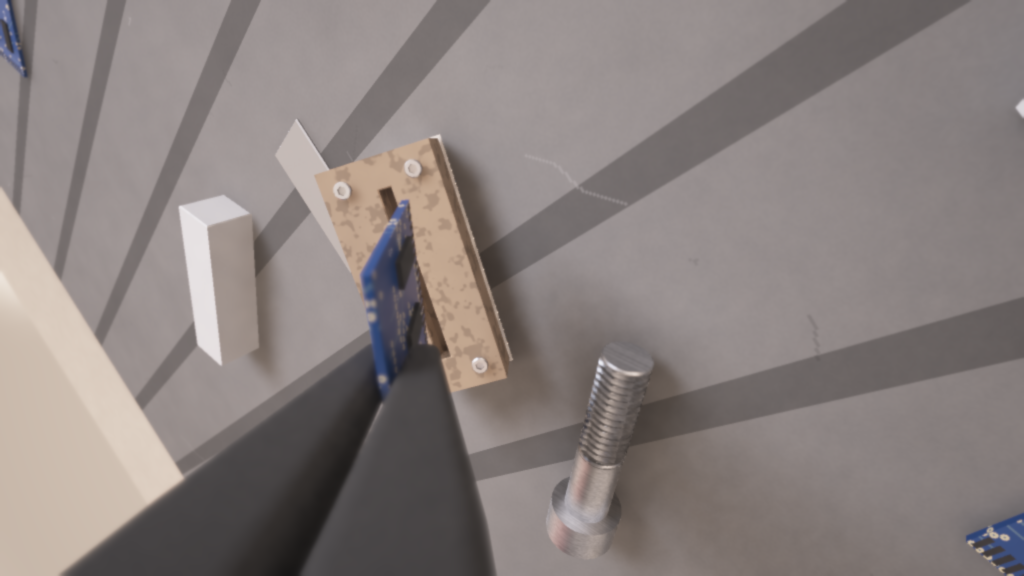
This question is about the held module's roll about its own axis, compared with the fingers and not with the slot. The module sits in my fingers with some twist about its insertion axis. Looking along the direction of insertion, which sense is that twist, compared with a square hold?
Counterclockwise
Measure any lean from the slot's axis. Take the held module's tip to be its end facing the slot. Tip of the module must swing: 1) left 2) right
2
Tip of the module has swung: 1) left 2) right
1
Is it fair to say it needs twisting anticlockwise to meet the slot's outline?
Yes
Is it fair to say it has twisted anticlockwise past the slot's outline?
No
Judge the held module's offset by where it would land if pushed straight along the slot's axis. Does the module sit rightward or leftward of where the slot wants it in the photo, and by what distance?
Rightward, 3.6 mm
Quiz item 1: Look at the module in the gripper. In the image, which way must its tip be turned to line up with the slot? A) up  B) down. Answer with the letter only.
B
